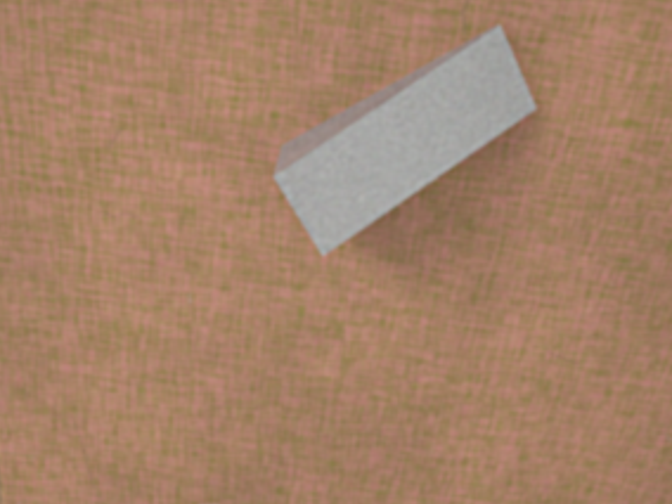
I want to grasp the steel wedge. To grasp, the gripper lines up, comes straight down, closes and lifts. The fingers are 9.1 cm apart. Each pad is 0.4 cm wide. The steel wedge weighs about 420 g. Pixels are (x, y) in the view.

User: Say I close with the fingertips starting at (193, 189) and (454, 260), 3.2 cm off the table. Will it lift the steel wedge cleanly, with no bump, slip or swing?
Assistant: No
